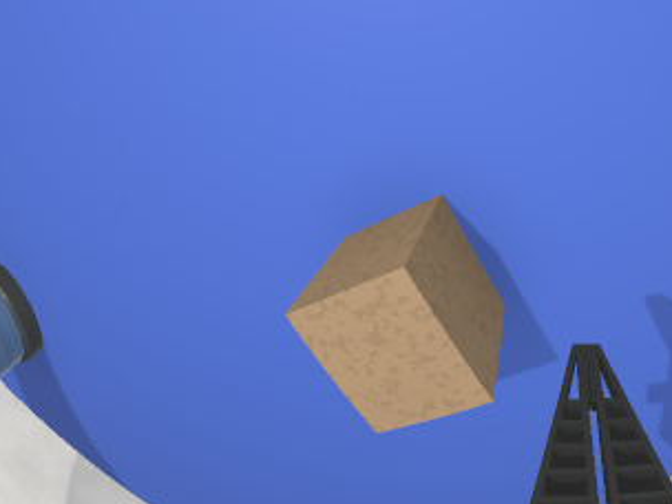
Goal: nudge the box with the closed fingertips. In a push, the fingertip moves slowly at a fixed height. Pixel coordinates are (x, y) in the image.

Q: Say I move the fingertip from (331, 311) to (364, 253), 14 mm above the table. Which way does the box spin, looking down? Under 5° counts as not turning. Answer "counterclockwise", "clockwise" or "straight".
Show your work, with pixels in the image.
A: In the image, it goes mostly up.
The center of mass is at (408, 311). Projected to the push's height, it's at (418, 288).
The push's line passes left of the center of mass.
Pushing up, left of the center of mass, turns it clockwise.
Answer: clockwise
